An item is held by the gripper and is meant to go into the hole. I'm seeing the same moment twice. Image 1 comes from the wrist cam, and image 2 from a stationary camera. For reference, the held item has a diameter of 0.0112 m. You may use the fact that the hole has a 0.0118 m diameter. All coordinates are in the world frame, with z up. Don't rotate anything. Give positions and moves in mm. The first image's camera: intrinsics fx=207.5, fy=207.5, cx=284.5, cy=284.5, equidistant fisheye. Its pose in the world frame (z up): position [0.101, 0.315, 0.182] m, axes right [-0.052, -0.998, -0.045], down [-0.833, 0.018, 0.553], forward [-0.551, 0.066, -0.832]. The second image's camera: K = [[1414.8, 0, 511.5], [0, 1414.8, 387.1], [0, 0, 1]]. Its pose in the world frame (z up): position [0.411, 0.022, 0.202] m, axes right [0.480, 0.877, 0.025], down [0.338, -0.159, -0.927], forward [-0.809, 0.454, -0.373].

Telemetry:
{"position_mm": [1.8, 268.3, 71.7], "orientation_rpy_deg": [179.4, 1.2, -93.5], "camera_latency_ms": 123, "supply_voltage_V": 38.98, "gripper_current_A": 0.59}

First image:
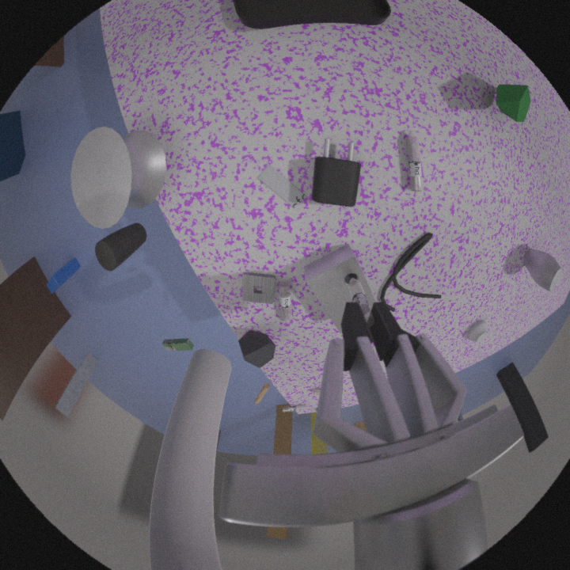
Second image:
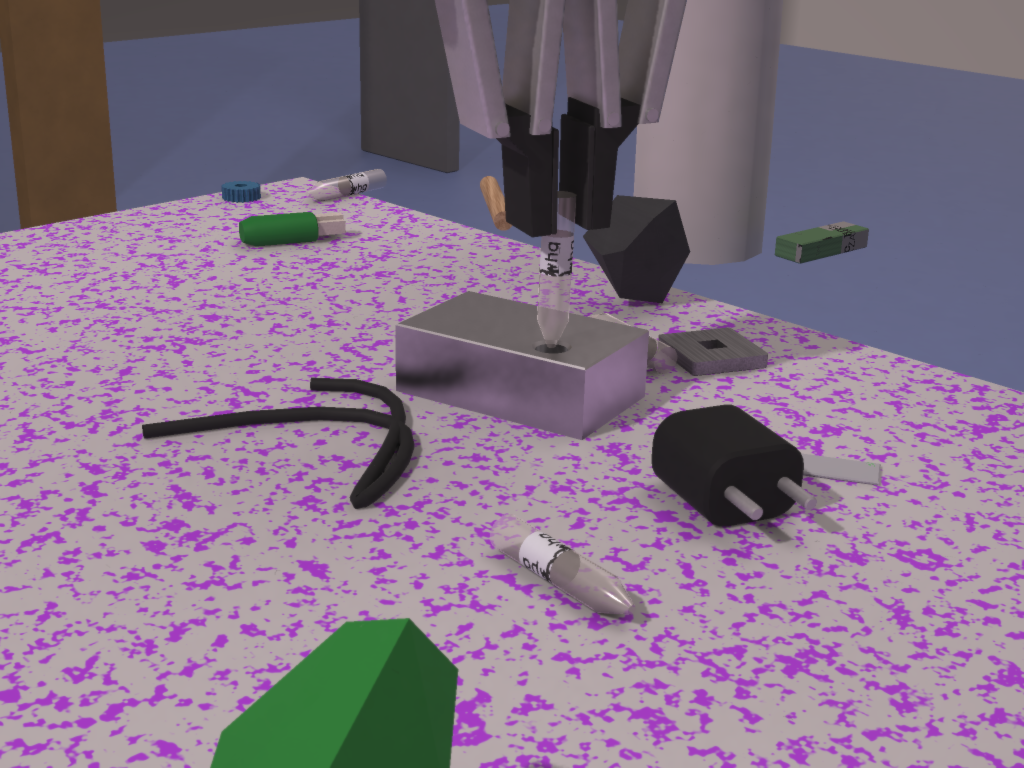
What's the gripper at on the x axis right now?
1.8 mm

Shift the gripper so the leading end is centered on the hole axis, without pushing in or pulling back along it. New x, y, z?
[1.1, 268.9, 71.7]
